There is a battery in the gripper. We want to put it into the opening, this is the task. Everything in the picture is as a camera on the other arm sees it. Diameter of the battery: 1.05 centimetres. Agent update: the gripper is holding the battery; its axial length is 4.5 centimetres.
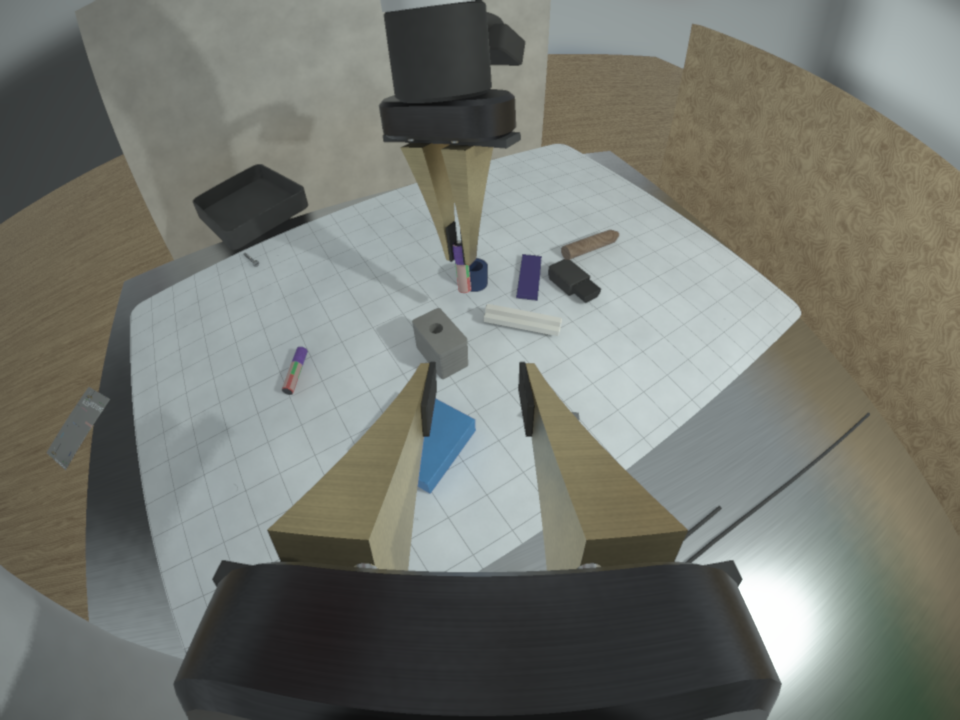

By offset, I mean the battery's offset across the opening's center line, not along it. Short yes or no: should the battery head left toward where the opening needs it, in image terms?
Yes
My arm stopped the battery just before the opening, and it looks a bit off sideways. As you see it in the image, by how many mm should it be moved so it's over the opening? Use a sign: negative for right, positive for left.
+25.0 mm
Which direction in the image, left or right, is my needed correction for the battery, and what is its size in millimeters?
Left, 25.0 mm
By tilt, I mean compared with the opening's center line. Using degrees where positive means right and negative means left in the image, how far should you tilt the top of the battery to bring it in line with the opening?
3°
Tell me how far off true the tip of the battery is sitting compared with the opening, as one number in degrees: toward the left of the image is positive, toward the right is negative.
-3°
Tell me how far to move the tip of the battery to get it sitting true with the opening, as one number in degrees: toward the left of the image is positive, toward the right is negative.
3°
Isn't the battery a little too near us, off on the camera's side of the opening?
No
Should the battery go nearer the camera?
Yes
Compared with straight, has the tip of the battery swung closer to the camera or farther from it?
closer
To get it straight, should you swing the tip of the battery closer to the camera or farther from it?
farther
